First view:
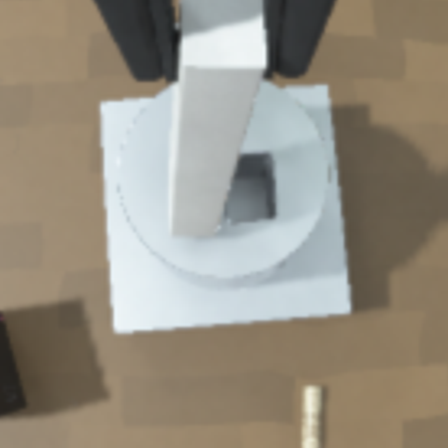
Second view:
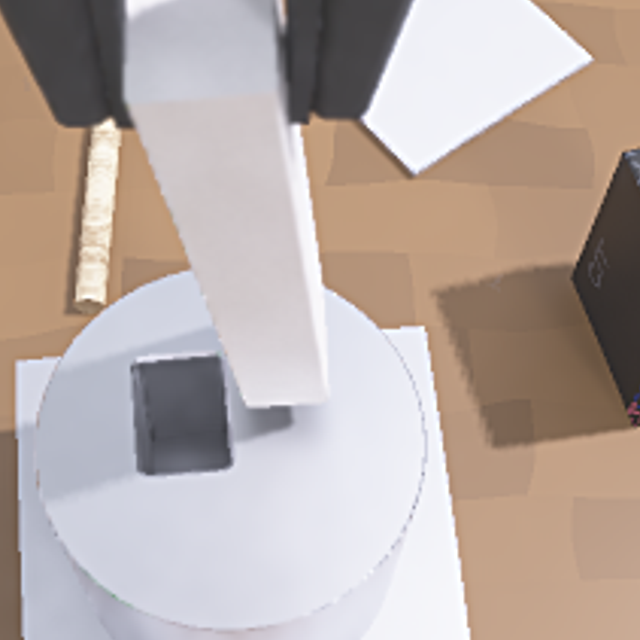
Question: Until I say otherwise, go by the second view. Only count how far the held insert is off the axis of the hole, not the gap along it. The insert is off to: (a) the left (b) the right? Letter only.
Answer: b

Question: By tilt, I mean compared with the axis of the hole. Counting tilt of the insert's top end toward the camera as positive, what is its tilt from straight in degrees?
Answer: 8°

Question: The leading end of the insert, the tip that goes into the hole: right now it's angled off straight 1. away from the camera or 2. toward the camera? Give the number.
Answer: 1

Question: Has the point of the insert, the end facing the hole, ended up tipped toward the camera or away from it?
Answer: Away from it

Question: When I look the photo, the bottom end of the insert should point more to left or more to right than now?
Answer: left

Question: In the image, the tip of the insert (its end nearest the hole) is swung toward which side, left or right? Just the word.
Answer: right

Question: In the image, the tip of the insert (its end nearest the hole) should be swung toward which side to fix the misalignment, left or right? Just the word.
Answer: left

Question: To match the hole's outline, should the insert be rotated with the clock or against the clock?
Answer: against

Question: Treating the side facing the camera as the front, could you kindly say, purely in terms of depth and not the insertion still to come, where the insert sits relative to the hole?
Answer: Behind it

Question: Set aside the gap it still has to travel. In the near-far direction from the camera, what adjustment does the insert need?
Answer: Move it nearer the camera.

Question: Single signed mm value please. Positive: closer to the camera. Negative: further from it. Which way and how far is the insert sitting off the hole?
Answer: -6.0
